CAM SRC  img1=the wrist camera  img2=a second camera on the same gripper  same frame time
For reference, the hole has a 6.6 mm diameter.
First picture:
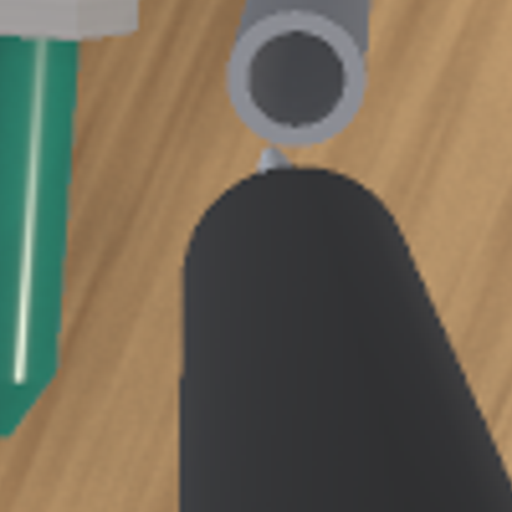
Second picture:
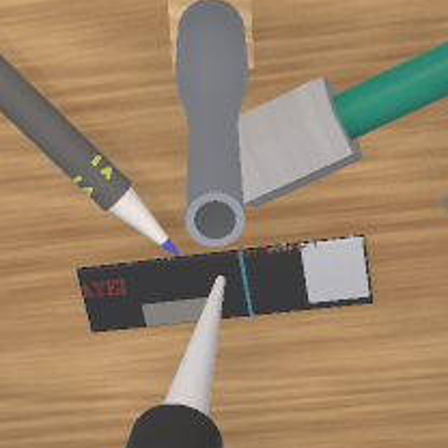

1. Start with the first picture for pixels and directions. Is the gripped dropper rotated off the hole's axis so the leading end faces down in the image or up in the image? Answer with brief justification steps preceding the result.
Leading end at (272, 156)
50 mm back along its center line: (303, 313)
If it were straight, that would be at (219, 438)
The difference has a component of 122.2 px up in the image
At about 22.08 px/mm, that's 122.2 / 22.08 = 5.5 mm
Its tail end leans asin(5.5 / 50) = 6° that way, so its leading end points down in the image
So: down
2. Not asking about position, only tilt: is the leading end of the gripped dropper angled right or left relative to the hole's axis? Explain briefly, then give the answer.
Leading end at (272, 156)
50 mm back along its center line: (303, 313)
If it were straight, that would be at (219, 438)
The difference has a component of 84.9 px right
At about 22.97 px/mm, that's 84.9 / 22.97 = 3.7 mm
Its tail end leans asin(3.7 / 50) = 4° that way, so its leading end points left
So: left
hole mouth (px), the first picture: (296, 79)
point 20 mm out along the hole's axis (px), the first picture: (283, 152)
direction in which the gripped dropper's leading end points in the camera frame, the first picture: [-0.07, -0.05, 1.00]
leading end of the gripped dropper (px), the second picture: (220, 279)
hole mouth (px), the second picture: (215, 220)
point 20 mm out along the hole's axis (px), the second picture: (216, 277)
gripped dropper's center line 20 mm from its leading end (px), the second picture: (202, 349)
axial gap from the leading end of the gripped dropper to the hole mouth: 19.9 mm
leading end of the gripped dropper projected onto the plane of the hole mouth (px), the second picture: (219, 222)
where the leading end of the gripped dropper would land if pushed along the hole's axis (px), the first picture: (285, 83)
